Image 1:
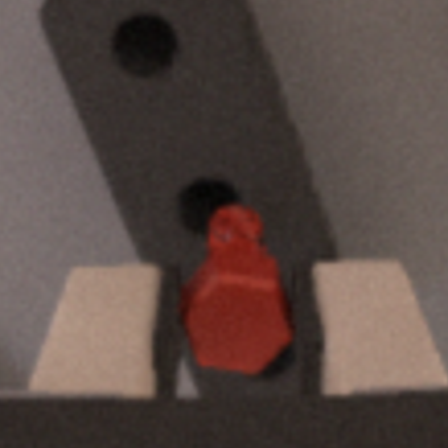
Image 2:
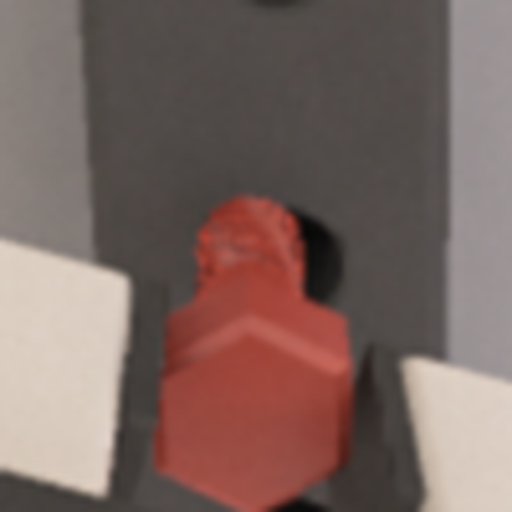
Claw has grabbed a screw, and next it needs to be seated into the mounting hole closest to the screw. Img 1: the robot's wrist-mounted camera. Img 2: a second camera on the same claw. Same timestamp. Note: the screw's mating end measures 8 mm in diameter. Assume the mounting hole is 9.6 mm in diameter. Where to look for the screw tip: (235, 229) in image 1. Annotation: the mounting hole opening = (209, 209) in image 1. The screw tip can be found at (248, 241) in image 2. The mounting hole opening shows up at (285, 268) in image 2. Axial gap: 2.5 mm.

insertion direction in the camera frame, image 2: [0.03, -0.29, 0.96]

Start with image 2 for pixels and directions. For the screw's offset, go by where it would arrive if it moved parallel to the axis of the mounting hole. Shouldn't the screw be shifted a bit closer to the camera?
No

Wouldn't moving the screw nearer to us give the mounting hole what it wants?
No
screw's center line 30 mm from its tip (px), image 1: (237, 323)
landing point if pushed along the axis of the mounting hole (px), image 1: (235, 223)
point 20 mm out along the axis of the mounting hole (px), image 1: (206, 263)
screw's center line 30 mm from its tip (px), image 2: (251, 415)

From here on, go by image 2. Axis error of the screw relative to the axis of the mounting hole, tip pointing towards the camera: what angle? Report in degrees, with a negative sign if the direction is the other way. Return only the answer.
0.0
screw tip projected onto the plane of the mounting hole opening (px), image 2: (247, 230)
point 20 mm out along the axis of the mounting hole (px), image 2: (292, 376)
